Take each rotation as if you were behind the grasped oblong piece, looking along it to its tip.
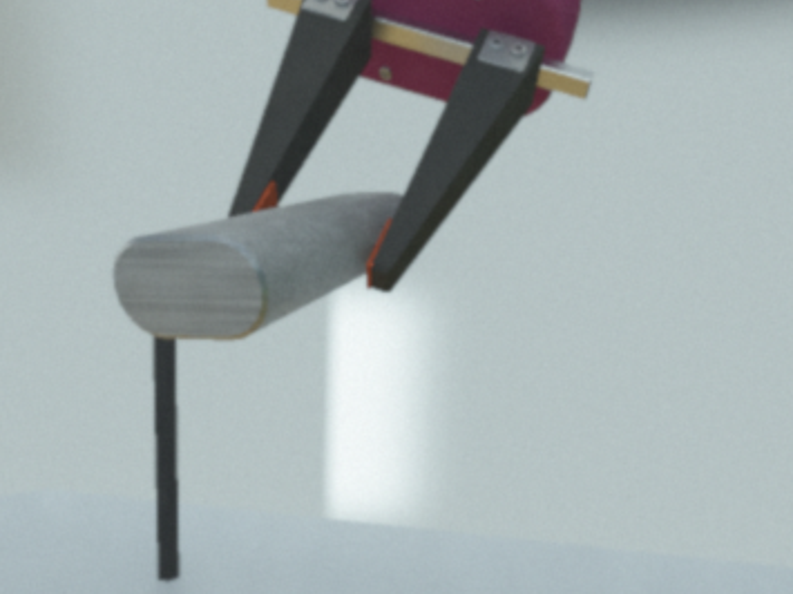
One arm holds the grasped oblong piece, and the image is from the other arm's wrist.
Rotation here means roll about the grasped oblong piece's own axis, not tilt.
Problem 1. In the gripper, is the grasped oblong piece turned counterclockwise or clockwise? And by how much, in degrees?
16° clockwise

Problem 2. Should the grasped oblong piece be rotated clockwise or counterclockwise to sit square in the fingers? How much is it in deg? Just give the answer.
16° counterclockwise

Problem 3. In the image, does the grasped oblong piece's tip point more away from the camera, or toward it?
Toward
